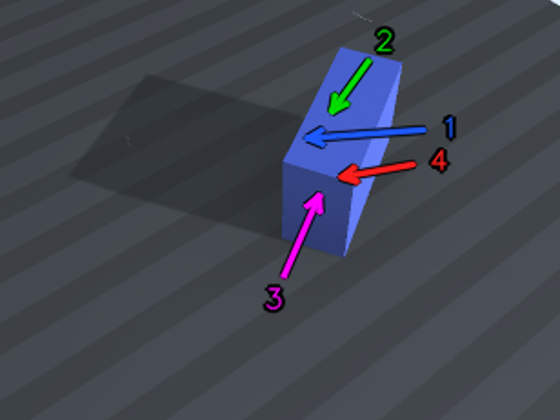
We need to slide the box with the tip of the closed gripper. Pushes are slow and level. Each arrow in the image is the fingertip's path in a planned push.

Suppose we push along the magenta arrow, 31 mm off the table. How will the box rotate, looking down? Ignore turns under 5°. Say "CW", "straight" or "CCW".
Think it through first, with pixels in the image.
The push goes from (284, 275) to (319, 195).
In the image, it goes mostly up.
The center of mass is at (342, 149). Projected to the push's height, it's at (343, 139).
The push's line passes through the center of mass.
Pushing up, through the center of mass, slides it with almost no turn.
Answer: straight
